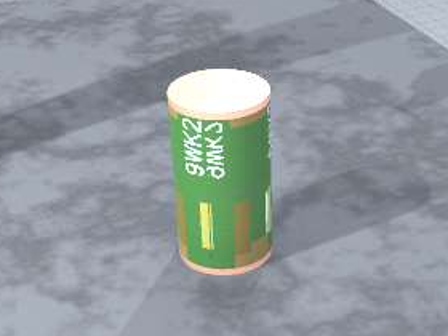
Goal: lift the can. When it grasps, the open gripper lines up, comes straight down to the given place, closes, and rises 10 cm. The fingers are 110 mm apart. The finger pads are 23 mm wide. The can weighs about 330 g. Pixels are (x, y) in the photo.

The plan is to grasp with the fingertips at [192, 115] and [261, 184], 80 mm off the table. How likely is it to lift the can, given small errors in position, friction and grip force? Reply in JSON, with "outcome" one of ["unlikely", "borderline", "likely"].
{"outcome": "likely"}
